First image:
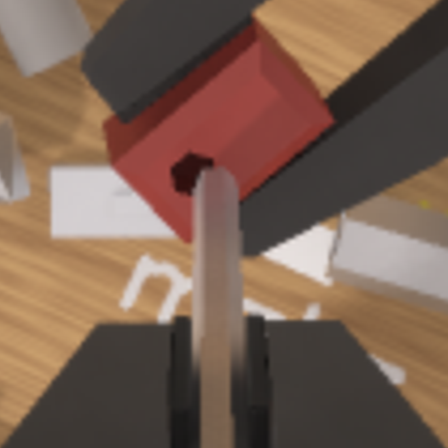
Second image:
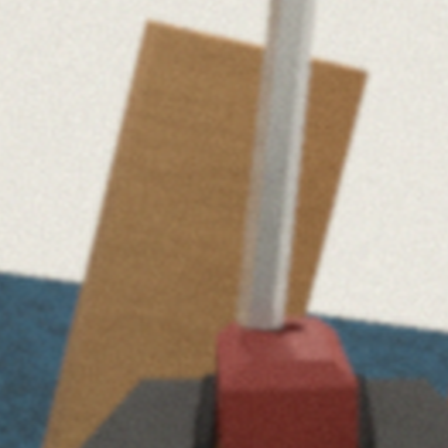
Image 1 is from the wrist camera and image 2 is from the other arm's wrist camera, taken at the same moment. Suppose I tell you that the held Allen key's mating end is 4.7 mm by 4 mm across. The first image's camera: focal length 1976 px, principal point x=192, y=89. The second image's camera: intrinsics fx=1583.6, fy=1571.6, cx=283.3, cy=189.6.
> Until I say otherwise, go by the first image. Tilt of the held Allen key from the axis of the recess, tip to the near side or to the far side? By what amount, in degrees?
far side, 5°
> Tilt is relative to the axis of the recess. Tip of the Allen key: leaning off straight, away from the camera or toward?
Away
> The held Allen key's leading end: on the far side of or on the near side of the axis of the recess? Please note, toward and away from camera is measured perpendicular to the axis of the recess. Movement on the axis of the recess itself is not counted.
far side
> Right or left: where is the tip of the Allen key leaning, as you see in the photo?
right
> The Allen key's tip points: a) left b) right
b
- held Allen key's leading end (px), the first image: x=215, y=185
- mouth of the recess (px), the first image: x=194, y=175
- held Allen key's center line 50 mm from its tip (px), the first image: x=219, y=379
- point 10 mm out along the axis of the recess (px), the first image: x=204, y=211
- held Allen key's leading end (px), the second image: x=258, y=327
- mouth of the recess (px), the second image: x=281, y=327
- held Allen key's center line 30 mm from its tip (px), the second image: x=289, y=31
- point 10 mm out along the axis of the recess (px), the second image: x=280, y=231
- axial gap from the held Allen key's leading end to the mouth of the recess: 0 mm
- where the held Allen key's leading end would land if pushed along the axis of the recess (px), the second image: x=258, y=330
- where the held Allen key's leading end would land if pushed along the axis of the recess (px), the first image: x=215, y=183
